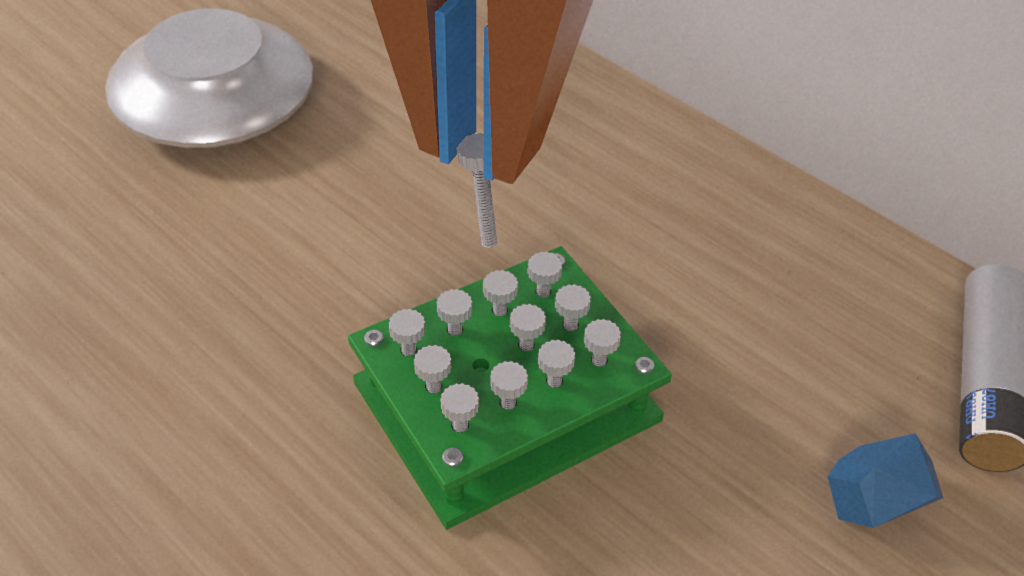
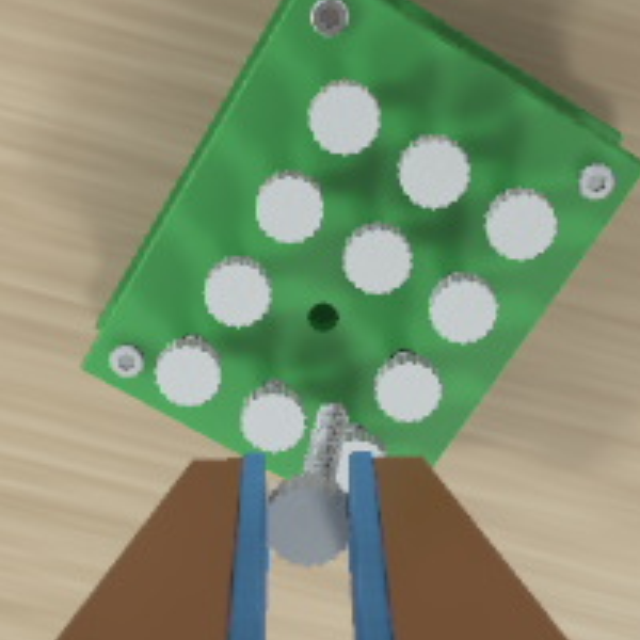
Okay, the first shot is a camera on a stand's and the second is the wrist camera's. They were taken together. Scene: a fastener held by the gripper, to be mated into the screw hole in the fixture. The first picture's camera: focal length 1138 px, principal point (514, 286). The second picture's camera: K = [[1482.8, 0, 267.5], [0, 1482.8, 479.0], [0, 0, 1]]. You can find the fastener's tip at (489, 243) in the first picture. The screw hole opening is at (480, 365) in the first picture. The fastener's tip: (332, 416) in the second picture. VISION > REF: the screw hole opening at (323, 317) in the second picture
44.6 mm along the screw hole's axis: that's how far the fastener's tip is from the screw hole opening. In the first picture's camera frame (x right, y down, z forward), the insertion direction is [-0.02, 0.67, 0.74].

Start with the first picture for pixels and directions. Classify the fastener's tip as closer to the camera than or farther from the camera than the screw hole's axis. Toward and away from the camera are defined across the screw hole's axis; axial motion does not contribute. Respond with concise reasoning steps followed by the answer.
The first picture: leading end at (489, 243), screw hole at (480, 365)
The second picture: leading end at (332, 416), screw hole at (323, 317)
Let g be the gap along the axis, d the offset away from the first picture's camera, and s the offset to the right in the first picture
s ≈ 2.0 mm
In the first picture it looks 29.7 mm out along the axis: 0.62 g + 0.78 d = 29.7
In the second picture it looks 12.2 mm out along the axis: 0.34 g - 0.84 d - 0.42 s = 12.2
Solving: g = 44.7 mm, d = 2.6 mm
Answer: Farther

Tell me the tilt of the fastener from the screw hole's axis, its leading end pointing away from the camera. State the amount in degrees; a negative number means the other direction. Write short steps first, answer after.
Leading end at (489, 243)
20 mm back along its center line: (481, 179)
If it were straight, that would be at (490, 182)
The difference has a component of 3.3 px farther from the camera
At about 2.93 px/mm, that's 3.3 / 2.93 = 1.1 mm
Its tail end leans asin(1.1 / 20) = 3° that way, so its leading end points closer to the camera
Answer: -3

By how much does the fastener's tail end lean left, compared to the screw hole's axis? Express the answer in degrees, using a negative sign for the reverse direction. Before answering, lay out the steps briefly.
Leading end at (489, 243)
20 mm back along its center line: (481, 179)
If it were straight, that would be at (490, 182)
The difference has a component of 8.4 px left
At about 4.32 px/mm, that's 8.4 / 4.32 = 1.9 mm
Its tail end leans asin(1.9 / 20) = 5° that way, so its leading end points right
Answer: 5
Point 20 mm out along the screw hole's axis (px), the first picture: (481, 317)
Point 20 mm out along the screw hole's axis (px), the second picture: (325, 366)
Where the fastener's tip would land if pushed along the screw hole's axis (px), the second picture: (326, 297)
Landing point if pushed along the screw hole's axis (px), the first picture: (488, 357)

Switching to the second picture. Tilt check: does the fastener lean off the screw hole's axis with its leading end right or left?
Right

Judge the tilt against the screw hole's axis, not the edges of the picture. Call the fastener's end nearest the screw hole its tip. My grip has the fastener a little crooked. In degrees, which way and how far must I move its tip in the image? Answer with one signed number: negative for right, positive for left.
6°
